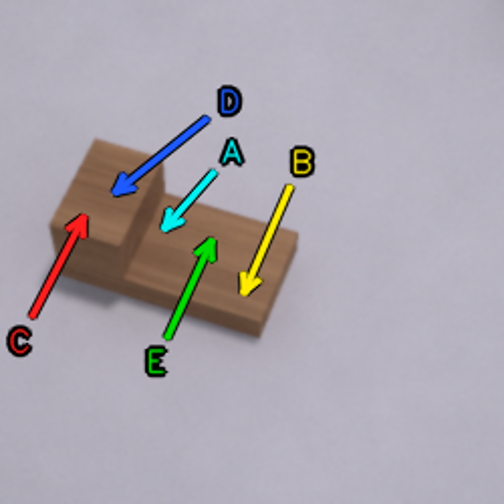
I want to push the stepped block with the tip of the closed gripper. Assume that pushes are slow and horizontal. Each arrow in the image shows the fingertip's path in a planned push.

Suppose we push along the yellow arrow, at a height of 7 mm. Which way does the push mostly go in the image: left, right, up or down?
down

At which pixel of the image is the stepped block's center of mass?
(152, 236)

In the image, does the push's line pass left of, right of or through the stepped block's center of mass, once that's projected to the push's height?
Right of it

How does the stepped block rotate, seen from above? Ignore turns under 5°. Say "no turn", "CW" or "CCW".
CW
